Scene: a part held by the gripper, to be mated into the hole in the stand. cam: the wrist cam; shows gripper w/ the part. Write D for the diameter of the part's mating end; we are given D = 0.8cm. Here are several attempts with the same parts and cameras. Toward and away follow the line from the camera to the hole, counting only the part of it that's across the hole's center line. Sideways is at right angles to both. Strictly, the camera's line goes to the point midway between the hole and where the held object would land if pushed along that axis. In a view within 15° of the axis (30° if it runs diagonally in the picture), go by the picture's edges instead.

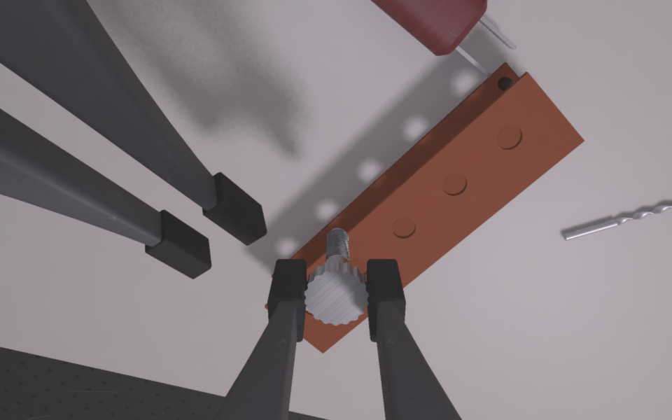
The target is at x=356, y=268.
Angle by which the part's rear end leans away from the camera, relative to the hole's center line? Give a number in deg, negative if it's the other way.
-0.1

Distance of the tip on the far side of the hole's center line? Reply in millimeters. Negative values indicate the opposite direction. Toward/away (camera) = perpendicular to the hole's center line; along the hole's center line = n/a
-20

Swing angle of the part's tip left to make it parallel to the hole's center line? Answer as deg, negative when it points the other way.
0.7
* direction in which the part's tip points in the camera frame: [0.01, -0.41, 0.91]

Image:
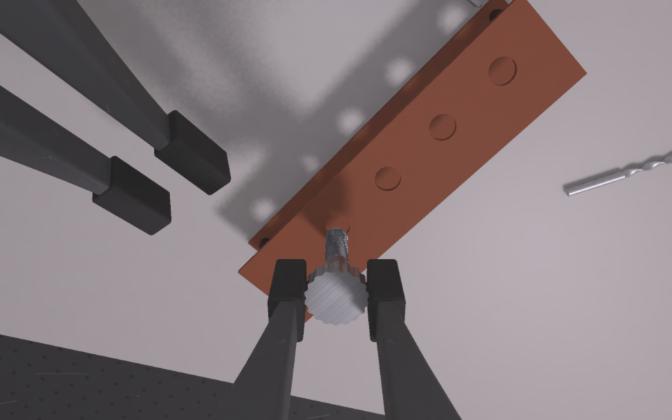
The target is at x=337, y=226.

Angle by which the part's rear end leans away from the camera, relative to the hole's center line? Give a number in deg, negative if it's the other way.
0.6

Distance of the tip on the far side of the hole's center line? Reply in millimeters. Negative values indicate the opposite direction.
4

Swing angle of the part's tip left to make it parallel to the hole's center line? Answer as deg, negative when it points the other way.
0.0
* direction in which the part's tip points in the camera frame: [0.00, -0.42, 0.91]

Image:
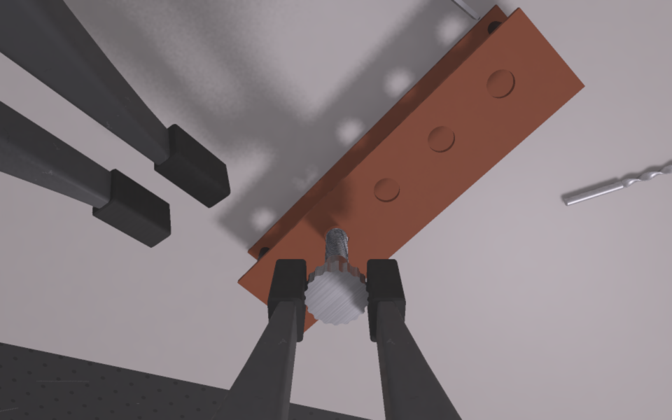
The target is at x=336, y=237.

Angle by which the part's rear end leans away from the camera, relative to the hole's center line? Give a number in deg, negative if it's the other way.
0.0

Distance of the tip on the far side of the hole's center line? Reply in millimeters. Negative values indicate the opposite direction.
0

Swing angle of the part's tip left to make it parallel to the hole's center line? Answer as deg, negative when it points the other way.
0.0
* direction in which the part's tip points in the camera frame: [0.00, -0.41, 0.91]

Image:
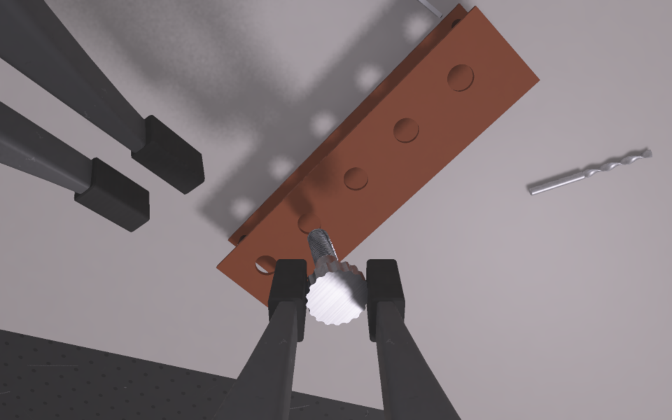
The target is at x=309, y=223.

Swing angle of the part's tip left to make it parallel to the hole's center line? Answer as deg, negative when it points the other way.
-10.5
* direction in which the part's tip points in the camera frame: [-0.18, -0.40, 0.90]

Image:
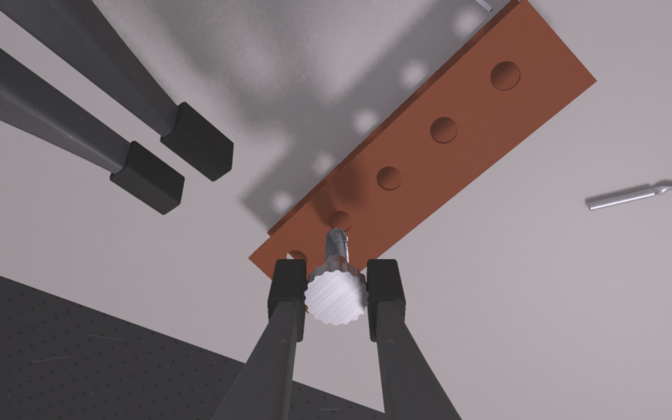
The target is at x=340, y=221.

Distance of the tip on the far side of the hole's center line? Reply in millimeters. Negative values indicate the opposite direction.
3

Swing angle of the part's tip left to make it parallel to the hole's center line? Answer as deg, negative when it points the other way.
-10.3
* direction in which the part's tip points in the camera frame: [0.00, -0.41, 0.91]

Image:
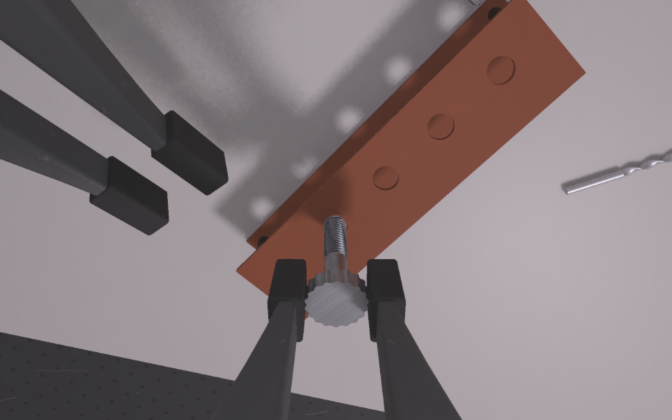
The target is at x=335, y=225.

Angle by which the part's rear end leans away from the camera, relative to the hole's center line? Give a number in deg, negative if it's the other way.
11.0

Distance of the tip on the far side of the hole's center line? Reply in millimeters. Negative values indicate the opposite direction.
-2

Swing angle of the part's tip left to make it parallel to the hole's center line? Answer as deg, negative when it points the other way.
-1.0
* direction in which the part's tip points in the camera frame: [-0.02, -0.58, 0.81]

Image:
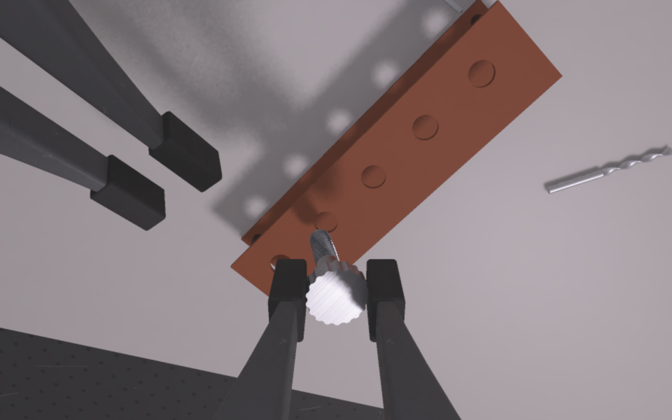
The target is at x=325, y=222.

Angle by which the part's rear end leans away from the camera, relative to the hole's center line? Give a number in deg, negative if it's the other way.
-1.2

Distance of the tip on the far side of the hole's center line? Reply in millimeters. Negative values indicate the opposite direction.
2

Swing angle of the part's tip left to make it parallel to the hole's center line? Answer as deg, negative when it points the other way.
-9.3
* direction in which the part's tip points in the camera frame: [-0.16, -0.39, 0.91]

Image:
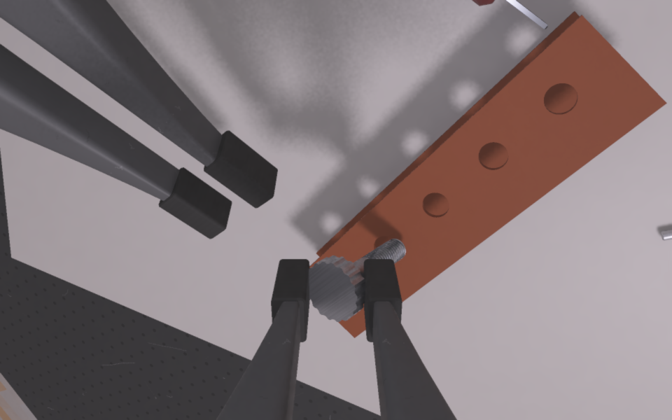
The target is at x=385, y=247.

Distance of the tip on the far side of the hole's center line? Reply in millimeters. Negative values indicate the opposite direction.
-4

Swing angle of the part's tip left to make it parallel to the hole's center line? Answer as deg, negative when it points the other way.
17.3
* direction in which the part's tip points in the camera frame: [0.58, -0.27, 0.77]
